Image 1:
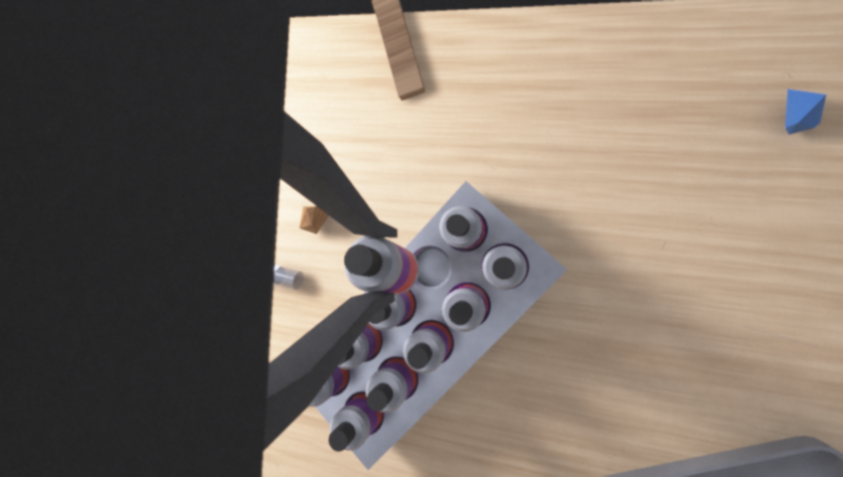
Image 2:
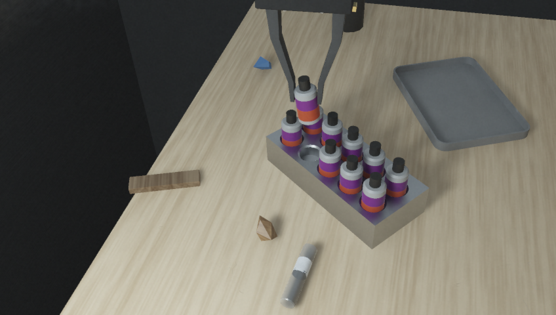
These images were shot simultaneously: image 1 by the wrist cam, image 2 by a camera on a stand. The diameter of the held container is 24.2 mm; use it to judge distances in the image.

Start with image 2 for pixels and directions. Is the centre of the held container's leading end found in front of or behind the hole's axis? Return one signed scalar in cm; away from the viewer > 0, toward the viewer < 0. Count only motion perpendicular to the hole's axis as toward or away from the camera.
-0.54
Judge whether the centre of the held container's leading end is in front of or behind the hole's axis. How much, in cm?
0.54 cm in front
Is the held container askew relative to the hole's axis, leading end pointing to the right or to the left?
right
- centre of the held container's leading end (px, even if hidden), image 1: [397, 270]
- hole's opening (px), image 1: [429, 267]
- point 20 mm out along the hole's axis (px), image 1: [422, 268]
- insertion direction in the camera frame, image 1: [0.25, 0.06, 0.97]
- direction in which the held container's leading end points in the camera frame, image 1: [0.24, 0.18, 0.95]
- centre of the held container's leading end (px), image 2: [309, 119]
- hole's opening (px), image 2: [310, 153]
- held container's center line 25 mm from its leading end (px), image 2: [306, 101]
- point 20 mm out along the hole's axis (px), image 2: [310, 140]
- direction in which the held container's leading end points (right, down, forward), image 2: [0.15, 0.74, 0.66]
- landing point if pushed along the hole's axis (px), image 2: [309, 156]
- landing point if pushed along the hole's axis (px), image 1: [421, 267]
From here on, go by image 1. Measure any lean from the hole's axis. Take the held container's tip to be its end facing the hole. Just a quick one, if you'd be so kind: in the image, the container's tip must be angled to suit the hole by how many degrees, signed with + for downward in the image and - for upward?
-7°
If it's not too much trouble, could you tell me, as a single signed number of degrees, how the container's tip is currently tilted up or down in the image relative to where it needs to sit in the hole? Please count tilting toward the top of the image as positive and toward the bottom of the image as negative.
-7°
